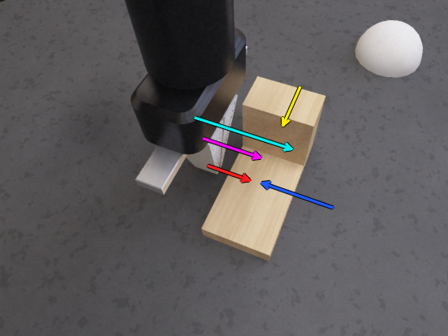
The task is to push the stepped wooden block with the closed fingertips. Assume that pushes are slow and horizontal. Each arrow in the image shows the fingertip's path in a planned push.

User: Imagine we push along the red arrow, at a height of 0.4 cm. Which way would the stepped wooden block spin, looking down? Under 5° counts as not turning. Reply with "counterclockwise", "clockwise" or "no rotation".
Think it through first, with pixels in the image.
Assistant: The push goes from (208, 165) to (248, 180).
In the image, it goes mostly right.
The center of mass is at (272, 151). Projected to the push's height, it's at (270, 164).
The push's line passes below the center of mass.
Pushing right, below the center of mass, turns it counterclockwise.
Answer: counterclockwise
